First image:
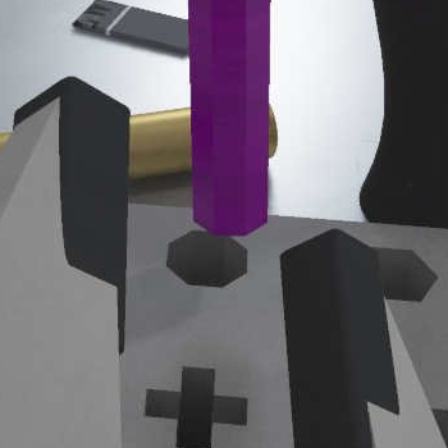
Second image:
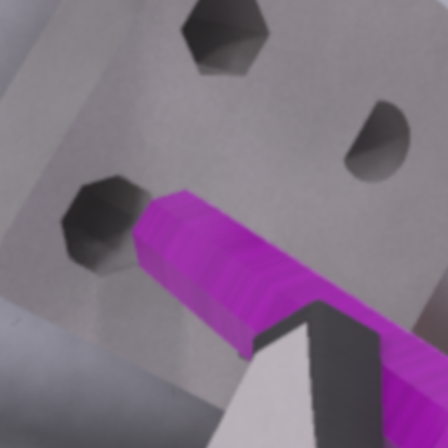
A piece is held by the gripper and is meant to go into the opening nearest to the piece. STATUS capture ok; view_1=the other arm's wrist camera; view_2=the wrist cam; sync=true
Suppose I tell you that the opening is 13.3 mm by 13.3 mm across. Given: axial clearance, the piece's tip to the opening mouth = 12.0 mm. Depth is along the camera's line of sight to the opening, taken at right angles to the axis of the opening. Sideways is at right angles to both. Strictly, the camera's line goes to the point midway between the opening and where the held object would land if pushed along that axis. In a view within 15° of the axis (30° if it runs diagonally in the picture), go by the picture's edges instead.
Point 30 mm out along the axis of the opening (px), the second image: (210,284)
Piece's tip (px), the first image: (230,214)
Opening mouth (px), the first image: (207,257)
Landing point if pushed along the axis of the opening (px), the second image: (138,214)

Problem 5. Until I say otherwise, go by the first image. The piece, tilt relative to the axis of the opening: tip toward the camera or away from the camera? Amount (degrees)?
Toward, 2°
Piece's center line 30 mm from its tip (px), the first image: (229,49)
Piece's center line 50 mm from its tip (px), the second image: (365,376)
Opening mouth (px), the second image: (110,225)

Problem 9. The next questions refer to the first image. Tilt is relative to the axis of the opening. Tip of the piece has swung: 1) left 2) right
2

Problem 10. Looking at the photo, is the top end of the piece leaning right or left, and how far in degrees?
Left, 4°
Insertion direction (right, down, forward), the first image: [-0.03, 0.85, 0.52]
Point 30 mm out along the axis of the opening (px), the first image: (217,109)

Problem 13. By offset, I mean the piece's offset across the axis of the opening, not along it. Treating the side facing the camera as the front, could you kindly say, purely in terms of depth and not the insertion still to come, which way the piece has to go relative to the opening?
Toward the back

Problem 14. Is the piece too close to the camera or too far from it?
Too close
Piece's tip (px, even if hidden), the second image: (175,234)
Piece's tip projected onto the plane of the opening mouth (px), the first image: (225,271)
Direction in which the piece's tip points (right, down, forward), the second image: [-0.46, -0.25, 0.85]

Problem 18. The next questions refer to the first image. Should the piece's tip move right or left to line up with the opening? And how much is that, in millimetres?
Left, 3 mm

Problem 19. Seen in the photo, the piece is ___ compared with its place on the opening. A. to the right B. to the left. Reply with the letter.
A
